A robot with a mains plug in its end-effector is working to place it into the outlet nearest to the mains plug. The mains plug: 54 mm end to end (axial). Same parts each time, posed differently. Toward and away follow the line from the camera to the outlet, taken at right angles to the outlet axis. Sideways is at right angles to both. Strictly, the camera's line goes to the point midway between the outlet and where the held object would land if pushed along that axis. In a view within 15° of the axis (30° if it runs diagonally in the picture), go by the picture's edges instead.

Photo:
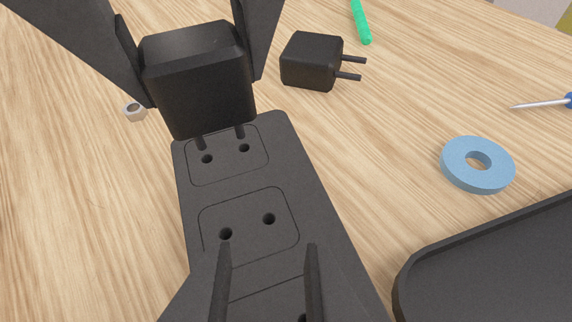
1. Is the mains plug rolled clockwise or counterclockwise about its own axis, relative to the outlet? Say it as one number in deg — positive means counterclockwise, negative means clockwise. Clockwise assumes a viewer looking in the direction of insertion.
0

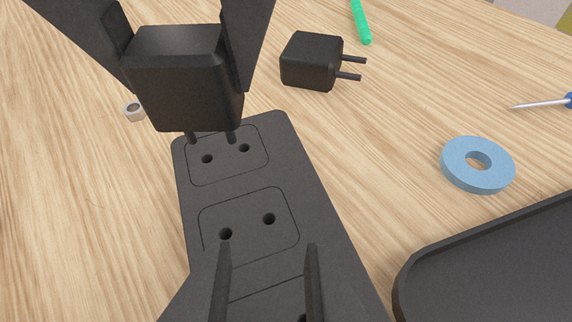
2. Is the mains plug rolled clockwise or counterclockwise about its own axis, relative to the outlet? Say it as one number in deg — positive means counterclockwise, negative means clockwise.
-21

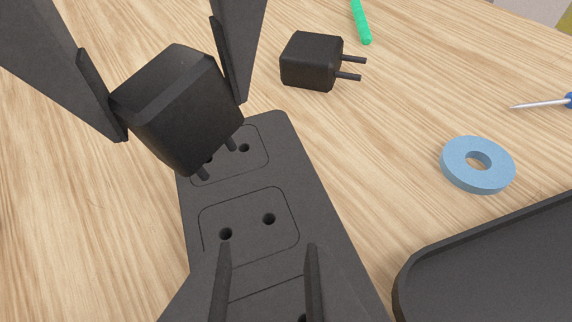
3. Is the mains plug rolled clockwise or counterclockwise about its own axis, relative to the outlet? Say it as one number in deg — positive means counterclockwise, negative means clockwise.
31

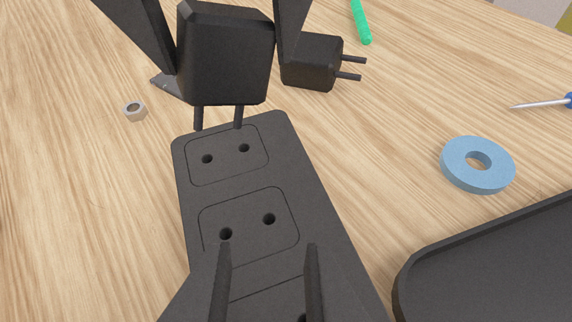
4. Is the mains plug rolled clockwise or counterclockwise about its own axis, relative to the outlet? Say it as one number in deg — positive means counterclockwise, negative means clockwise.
4

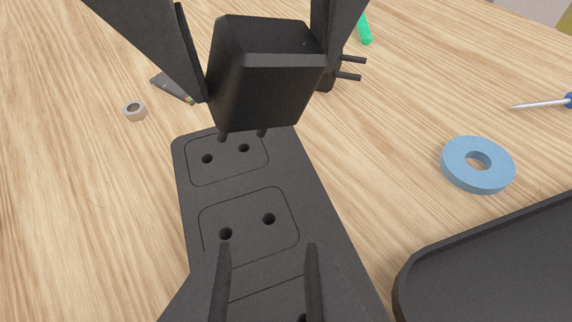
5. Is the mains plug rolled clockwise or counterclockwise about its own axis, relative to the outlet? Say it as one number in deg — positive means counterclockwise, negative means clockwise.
5

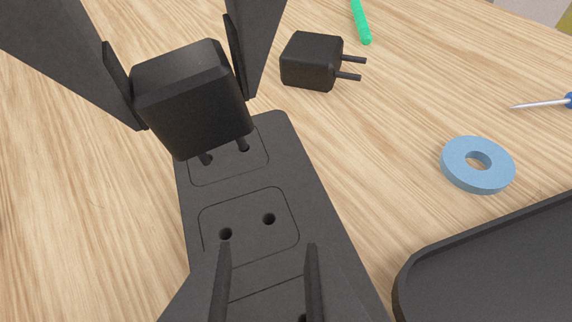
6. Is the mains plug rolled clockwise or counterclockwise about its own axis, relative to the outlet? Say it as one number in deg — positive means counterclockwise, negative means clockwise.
2

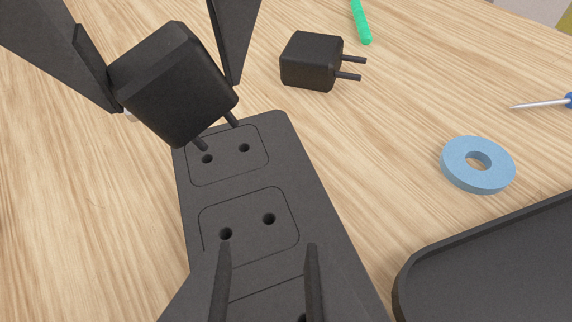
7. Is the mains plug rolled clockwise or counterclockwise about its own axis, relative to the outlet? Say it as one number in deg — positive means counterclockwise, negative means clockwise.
14

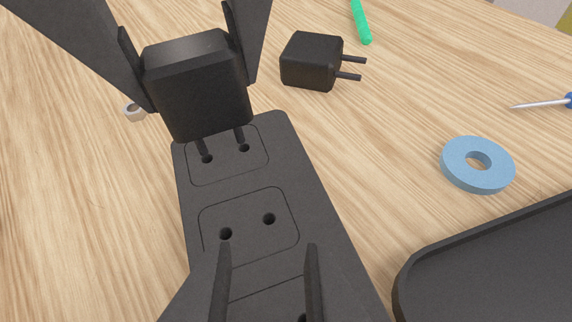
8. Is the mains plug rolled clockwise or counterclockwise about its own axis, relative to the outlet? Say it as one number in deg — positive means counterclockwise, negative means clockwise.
0
